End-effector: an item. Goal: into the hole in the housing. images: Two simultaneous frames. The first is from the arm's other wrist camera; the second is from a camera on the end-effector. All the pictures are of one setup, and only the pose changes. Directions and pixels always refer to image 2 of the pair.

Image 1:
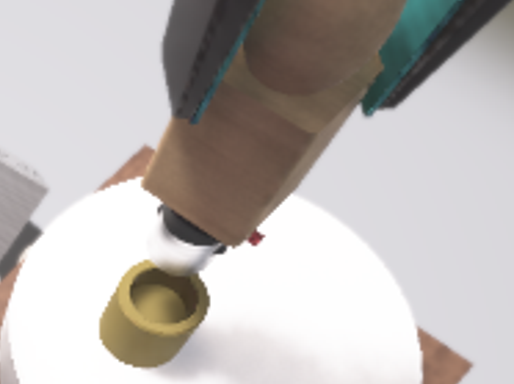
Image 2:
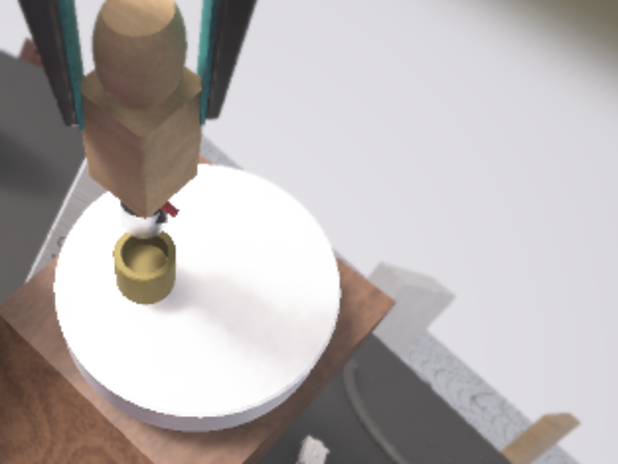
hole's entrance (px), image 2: (144, 252)
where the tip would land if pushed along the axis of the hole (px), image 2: (144, 239)
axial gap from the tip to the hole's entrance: 8.3 mm

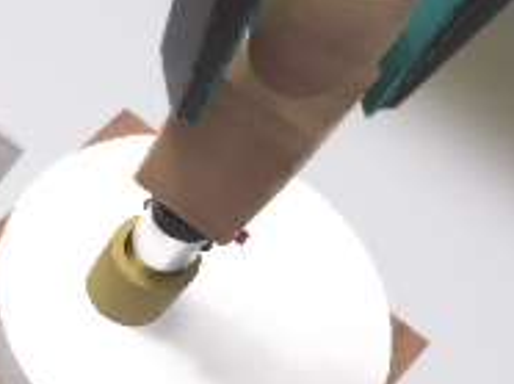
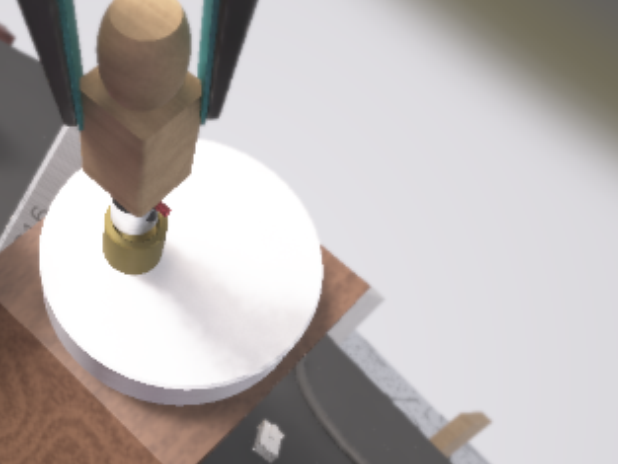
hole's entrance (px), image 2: (136, 220)
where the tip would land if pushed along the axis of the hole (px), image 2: (133, 224)
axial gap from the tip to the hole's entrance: 3.7 mm
